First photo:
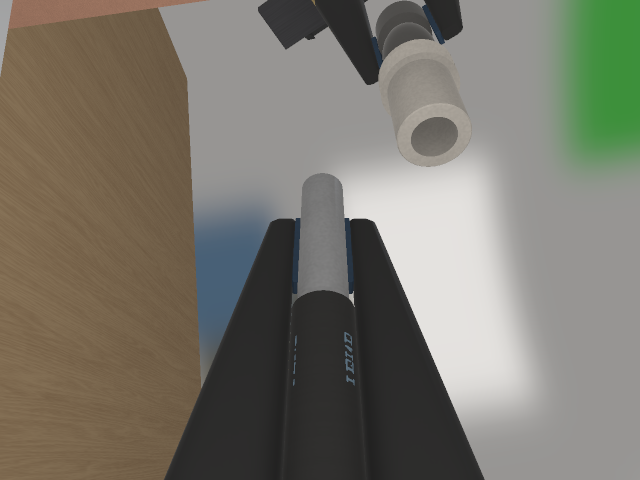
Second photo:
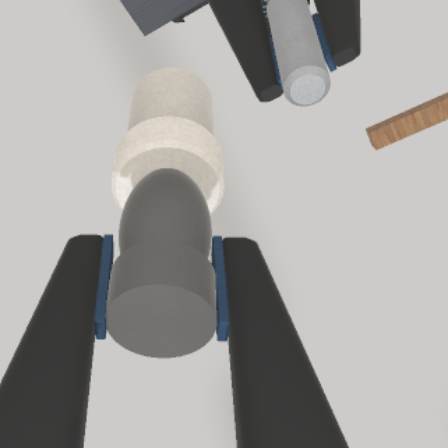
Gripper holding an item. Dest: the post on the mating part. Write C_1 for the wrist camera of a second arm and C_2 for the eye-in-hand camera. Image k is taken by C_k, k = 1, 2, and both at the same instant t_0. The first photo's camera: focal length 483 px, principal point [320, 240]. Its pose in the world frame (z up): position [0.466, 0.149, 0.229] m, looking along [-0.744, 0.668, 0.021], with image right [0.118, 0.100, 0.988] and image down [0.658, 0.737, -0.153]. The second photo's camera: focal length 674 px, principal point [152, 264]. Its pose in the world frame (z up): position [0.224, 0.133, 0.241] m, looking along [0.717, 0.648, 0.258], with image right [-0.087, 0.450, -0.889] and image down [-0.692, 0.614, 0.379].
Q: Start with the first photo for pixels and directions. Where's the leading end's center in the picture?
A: [434, 137]
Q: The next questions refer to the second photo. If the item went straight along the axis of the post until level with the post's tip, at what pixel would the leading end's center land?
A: [171, 100]
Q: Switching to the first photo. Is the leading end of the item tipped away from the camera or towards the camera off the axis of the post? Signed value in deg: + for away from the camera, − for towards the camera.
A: 3
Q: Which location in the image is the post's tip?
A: [322, 186]
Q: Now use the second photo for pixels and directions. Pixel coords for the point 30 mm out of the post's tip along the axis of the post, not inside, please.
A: [328, 172]
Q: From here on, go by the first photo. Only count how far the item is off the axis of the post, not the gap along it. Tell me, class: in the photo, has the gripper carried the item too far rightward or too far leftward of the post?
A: It has carried it too far rightward.
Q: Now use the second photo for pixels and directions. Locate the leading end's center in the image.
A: [171, 103]
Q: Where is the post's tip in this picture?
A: [307, 89]
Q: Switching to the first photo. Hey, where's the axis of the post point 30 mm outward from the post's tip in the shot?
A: [322, 130]
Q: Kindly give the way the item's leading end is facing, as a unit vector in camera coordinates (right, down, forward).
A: [0.00, 0.71, -0.70]
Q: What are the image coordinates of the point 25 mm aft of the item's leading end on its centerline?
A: [419, 88]
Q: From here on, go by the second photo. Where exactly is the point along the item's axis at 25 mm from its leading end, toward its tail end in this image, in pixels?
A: [168, 167]
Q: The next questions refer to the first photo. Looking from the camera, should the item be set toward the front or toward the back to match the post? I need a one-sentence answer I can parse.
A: It should be set toward the back.
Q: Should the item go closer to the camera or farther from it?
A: Farther
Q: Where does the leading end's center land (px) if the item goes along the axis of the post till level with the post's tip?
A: [435, 140]
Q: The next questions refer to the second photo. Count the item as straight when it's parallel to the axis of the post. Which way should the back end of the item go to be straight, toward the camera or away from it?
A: Away from the camera, by 3°.
